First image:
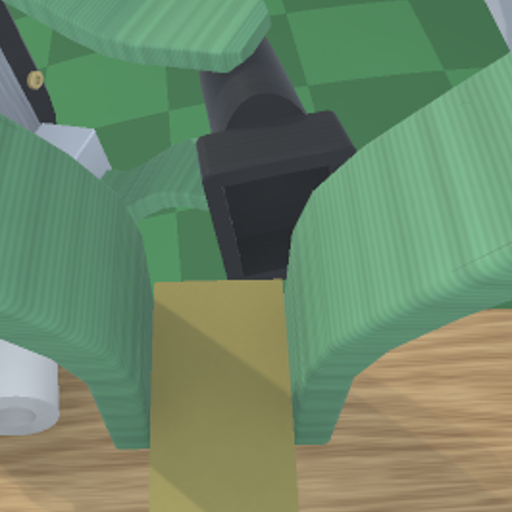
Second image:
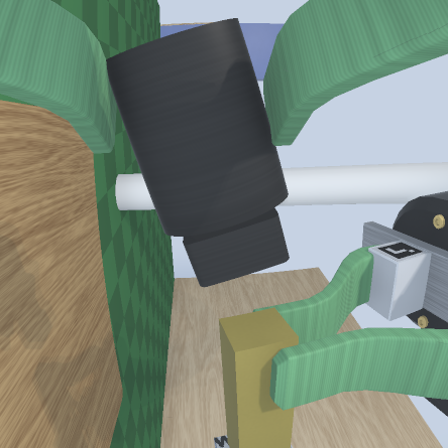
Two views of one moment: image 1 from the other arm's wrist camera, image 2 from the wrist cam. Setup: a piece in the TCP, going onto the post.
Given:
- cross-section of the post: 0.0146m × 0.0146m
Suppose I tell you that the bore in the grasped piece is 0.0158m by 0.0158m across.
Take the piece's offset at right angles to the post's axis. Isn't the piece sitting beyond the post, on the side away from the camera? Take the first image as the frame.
Yes
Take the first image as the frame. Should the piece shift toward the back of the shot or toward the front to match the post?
Toward the front
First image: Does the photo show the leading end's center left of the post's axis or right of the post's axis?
right
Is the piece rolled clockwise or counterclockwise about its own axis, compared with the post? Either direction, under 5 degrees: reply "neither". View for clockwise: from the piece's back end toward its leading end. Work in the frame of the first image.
clockwise
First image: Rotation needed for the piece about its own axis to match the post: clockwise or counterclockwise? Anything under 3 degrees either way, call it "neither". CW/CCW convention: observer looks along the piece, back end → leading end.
counterclockwise
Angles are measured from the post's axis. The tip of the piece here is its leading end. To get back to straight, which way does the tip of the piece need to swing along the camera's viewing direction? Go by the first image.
Away from the camera
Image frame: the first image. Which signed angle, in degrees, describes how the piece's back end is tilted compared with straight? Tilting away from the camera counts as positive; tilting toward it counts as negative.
+14°
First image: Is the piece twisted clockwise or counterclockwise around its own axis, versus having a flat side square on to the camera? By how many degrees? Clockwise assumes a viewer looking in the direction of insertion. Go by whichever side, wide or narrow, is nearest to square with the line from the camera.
7 degrees counterclockwise
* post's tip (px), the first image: [219, 315]
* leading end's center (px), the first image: [290, 222]
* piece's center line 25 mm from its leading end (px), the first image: [262, 141]
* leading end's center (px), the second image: [239, 253]
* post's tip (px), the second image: [256, 328]
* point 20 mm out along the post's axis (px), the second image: [254, 250]
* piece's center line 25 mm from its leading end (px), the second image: [208, 158]
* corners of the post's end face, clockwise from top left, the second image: [218, 318], [274, 307], [298, 336], [234, 352]
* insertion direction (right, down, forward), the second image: [0.08, 0.99, 0.08]
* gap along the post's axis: 15.8 mm
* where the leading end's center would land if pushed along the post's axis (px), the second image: [242, 308]
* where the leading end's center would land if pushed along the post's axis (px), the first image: [299, 316]
